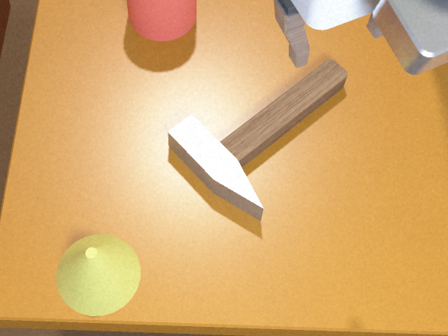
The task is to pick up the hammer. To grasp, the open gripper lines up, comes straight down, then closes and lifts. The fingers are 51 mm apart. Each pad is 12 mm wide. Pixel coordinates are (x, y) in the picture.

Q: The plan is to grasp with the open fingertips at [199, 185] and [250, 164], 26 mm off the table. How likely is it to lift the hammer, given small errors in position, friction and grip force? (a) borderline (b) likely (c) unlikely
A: a
